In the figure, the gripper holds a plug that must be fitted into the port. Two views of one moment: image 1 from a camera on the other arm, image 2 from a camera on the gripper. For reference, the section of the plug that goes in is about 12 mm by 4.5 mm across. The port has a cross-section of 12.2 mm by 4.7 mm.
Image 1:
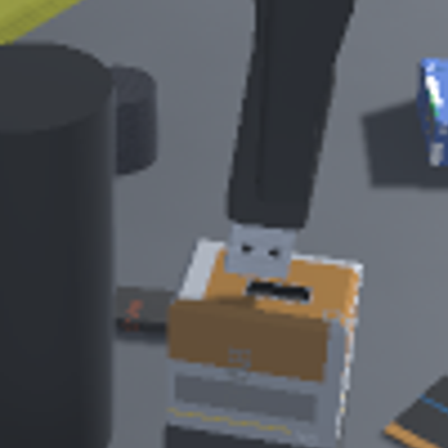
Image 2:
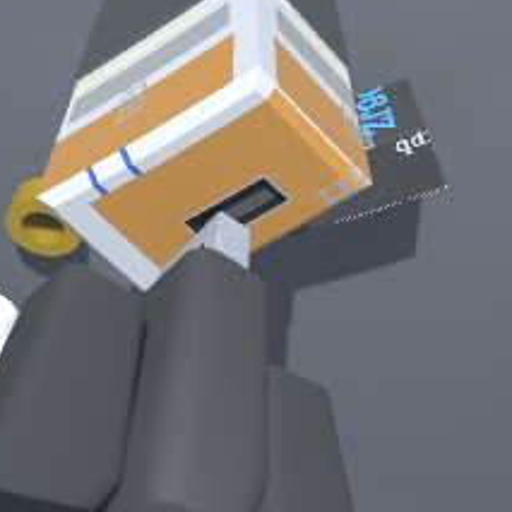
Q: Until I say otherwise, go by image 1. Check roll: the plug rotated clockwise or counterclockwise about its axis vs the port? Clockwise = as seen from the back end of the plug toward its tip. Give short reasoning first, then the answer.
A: Across its tip, its midline runs from (224, 267) to (285, 274)
Matched to the port, that would run from (224, 264) to (285, 278)
So it's rolled about 14° counterclockwise
Final answer: counterclockwise
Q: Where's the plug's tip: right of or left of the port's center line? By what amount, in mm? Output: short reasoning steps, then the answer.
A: Tip at (255, 271), port at (278, 291)
Gap along the axis ≈ 4.2 mm
Pushed straight in, it lands at (254, 288)
Its miss has a component of 24.6 px left
Scale that way ≈ 5.18 px/mm
Offset = 24.6 / 5.18 = 4.7 mm
Final answer: left, 4.7 mm
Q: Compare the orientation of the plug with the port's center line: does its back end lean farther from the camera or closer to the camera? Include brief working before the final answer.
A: Tip at (255, 271)
10 mm back along its center line: (263, 225)
If it were straight, that would be at (257, 228)
The difference has a component of 4.6 px farther from the camera
At about 3.1 px/mm, that's 4.6 / 3.1 = 1.5 mm
Its back end leans asin(1.5 / 10) = 9° that way, so its tip points closer to the camera
Final answer: farther
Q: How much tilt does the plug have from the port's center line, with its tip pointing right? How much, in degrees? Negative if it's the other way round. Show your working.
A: Tip at (255, 271)
10 mm back along its center line: (263, 225)
If it were straight, that would be at (257, 228)
The difference has a component of 5.5 px right
At about 5.33 px/mm, that's 5.5 / 5.33 = 1.0 mm
Its back end leans asin(1.0 / 10) = 6° that way, so its tip points left
Final answer: -6
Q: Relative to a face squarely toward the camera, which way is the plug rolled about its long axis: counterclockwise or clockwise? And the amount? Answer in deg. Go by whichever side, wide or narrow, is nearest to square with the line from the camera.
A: Unclear from this view: probably between 5° counterclockwise and 33° counterclockwise. A closer look or another angle would help.
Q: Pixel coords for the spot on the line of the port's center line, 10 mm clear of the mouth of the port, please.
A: (281, 249)
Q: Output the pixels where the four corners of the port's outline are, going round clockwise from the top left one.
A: (249, 279), (311, 288), (308, 303), (245, 294)
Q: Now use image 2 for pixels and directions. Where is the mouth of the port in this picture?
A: (235, 211)
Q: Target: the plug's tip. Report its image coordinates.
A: (204, 251)
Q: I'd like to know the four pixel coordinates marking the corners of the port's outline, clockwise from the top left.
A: (183, 222), (264, 176), (288, 200), (208, 244)
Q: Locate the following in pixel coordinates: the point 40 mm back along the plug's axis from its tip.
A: (168, 478)
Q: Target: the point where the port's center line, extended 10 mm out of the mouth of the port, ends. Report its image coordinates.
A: (234, 263)
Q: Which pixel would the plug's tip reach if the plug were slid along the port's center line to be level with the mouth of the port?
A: (205, 229)
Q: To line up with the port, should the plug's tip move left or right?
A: right
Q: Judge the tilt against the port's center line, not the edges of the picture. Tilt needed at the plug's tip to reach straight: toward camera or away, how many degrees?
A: Toward, 10°
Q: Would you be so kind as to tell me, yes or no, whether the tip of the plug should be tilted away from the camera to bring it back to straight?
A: No
